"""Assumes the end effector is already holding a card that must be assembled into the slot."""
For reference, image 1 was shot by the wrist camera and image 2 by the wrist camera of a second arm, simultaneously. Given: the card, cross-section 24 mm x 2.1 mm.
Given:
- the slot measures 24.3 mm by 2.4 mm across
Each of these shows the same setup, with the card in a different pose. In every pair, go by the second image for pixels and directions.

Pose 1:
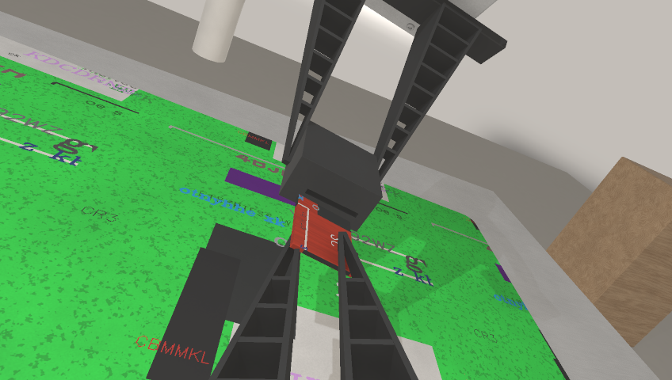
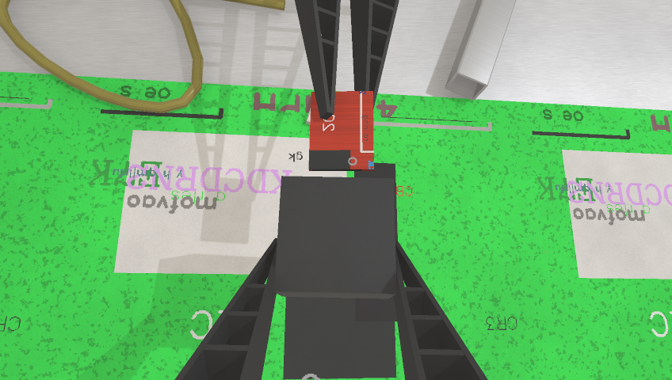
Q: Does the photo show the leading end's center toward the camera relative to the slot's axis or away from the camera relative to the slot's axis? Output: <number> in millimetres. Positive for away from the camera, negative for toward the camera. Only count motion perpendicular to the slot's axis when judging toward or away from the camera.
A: 0.1
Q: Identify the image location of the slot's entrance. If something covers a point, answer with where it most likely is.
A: (330,189)

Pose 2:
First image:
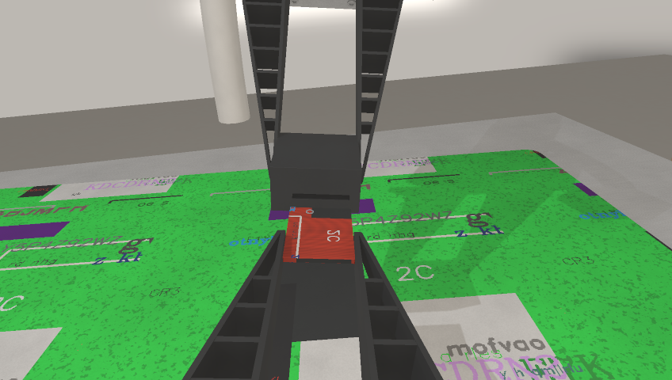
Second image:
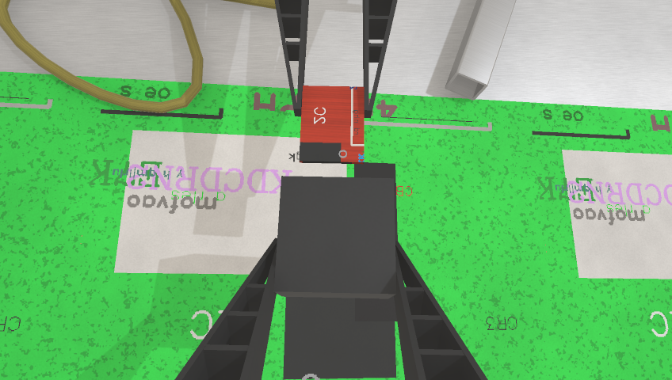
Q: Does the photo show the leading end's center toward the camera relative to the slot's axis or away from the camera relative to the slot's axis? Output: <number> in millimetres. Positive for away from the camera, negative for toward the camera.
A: 0.0
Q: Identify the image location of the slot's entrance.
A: (330,189)

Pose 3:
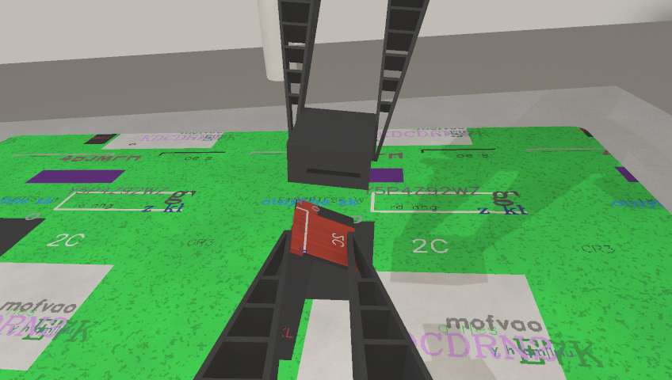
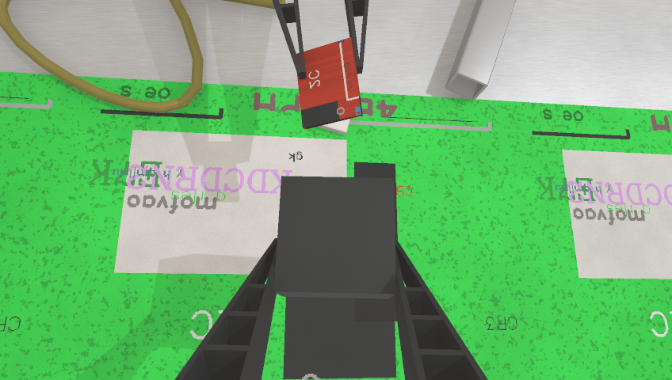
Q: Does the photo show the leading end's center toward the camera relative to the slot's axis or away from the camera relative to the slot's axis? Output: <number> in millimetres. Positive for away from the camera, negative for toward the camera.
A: 0.0
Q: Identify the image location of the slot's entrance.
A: (330,189)

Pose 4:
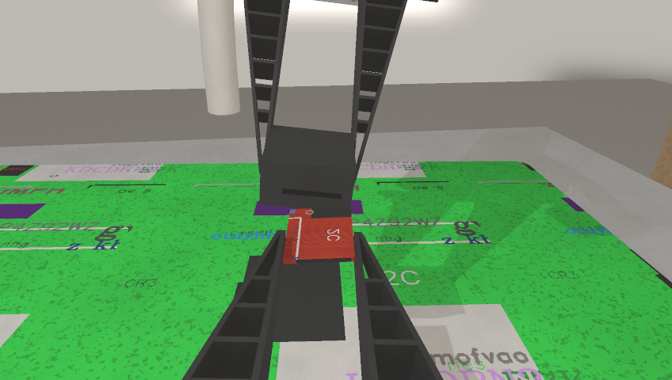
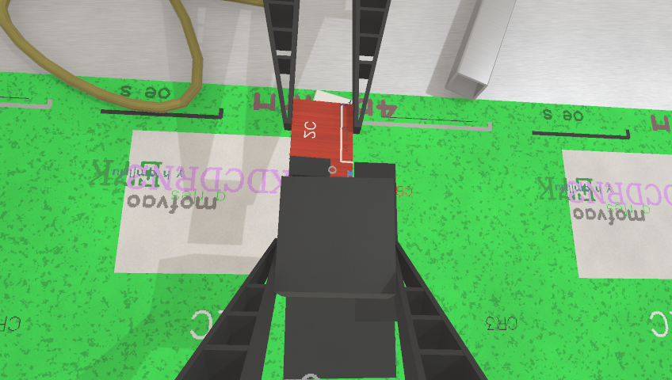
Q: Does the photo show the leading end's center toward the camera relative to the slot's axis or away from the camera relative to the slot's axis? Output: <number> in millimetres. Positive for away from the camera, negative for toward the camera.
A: 3.8
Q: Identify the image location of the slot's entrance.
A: (330,189)

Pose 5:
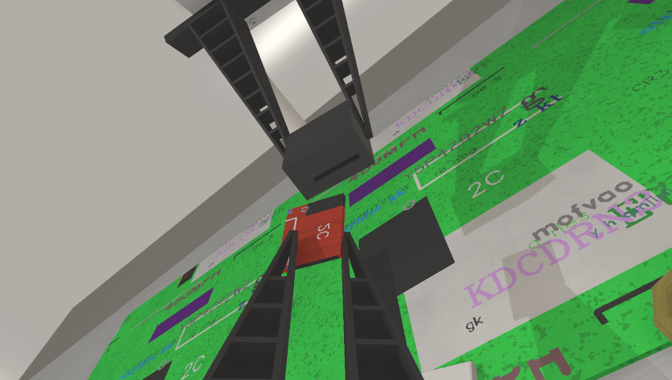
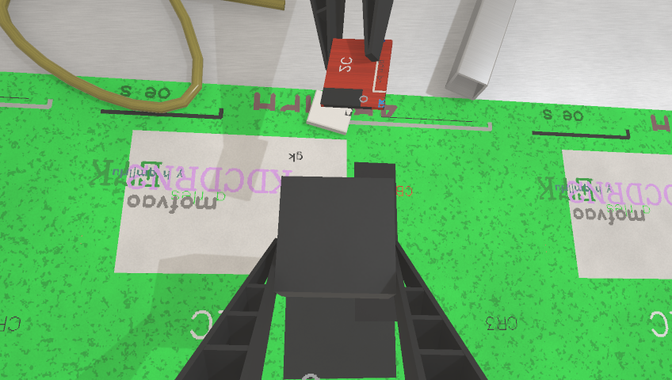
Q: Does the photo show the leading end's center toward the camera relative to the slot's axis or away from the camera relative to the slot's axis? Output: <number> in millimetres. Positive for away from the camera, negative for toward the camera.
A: -5.2
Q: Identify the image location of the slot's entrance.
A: (330,189)

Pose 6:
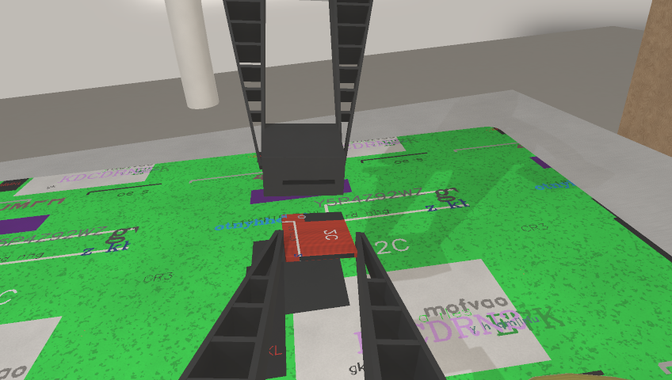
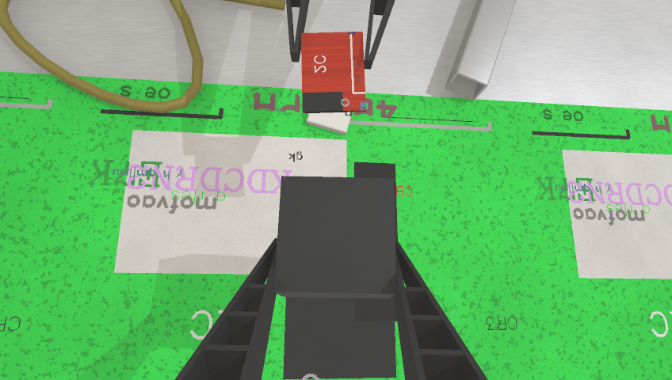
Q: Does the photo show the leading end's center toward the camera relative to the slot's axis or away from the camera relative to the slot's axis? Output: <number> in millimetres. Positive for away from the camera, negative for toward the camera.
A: -2.7
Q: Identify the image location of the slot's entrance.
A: (330,189)
